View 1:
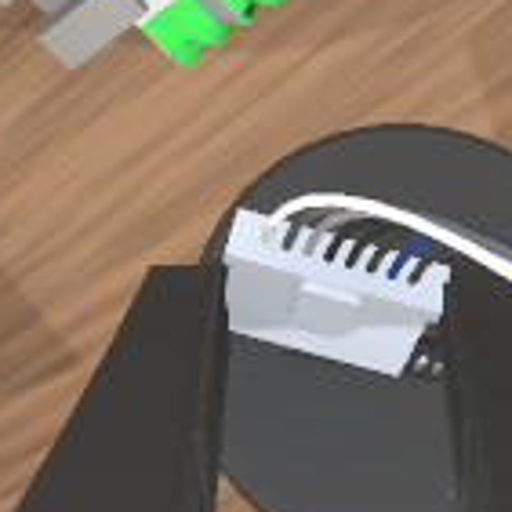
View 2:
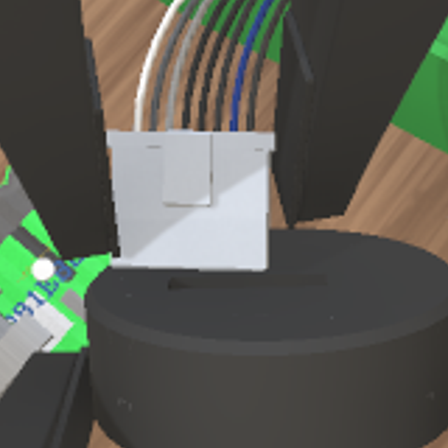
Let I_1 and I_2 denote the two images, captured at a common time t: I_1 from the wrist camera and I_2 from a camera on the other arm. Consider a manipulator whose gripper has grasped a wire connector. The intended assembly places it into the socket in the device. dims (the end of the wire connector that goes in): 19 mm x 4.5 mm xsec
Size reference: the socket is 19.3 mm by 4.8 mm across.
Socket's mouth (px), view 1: (378, 349)
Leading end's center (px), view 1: (312, 333)
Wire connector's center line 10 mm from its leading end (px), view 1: (327, 291)
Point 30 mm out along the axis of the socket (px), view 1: (415, 292)
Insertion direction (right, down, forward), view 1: [-0.10, 0.32, 0.94]
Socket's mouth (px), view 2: (247, 281)
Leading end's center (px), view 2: (189, 268)
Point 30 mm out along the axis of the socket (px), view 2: (239, 35)
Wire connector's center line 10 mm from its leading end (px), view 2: (191, 186)
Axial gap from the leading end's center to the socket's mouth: 1.8 mm
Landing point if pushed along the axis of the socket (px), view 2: (190, 282)
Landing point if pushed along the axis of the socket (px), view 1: (311, 336)

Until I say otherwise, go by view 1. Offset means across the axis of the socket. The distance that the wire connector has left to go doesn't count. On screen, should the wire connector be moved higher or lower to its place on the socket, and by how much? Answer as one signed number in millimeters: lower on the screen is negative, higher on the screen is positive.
-1.2 mm

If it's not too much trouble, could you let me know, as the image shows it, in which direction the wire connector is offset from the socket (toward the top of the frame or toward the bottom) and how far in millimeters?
Toward the top of the frame, 1.2 mm

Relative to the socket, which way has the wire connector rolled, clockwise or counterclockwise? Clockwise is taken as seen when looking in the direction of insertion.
Clockwise

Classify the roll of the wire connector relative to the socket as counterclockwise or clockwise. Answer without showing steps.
Clockwise

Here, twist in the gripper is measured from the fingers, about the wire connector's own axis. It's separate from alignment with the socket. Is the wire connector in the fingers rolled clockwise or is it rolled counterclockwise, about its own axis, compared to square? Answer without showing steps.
Clockwise

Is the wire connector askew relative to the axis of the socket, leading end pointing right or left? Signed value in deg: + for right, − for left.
-5.1

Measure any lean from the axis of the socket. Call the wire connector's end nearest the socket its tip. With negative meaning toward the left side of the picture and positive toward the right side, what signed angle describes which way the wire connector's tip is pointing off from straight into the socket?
-5.1°

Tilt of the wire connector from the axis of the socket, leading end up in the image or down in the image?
Down

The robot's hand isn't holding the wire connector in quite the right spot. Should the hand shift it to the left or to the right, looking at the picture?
It should shift it to the right.

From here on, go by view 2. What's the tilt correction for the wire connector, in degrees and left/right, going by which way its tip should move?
3.6° right

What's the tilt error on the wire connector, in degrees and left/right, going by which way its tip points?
3.6° left

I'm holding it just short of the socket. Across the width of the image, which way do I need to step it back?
To the right.

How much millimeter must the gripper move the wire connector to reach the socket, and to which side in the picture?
7.0 mm to the right
